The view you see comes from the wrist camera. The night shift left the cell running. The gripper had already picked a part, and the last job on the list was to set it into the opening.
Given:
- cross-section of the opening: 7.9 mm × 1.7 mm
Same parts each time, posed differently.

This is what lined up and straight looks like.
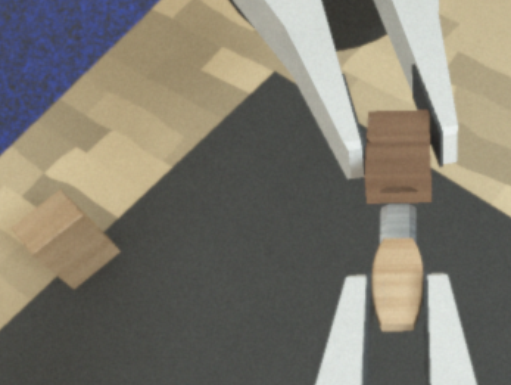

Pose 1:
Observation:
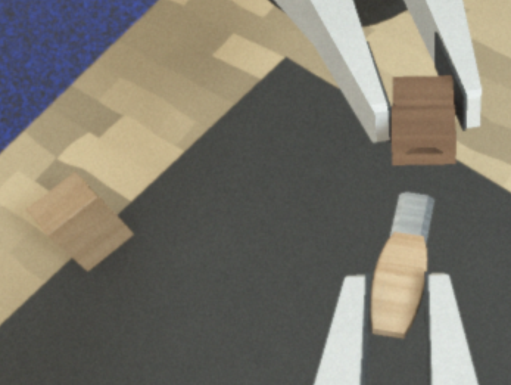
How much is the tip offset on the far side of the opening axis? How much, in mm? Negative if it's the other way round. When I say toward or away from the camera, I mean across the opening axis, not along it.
0
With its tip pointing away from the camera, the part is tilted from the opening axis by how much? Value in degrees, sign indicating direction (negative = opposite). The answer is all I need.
-10
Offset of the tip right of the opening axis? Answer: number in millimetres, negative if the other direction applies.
-2
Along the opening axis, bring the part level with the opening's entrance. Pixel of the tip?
[416, 151]
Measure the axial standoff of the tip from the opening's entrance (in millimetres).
14

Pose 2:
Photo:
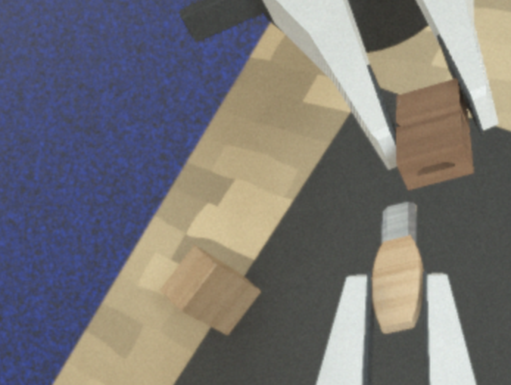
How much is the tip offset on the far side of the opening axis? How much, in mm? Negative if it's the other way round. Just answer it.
10
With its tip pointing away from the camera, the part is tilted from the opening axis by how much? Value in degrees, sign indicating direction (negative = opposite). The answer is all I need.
0
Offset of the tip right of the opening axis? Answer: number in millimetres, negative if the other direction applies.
-7
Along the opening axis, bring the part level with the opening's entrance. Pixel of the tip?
[398, 205]
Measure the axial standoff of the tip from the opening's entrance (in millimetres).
0
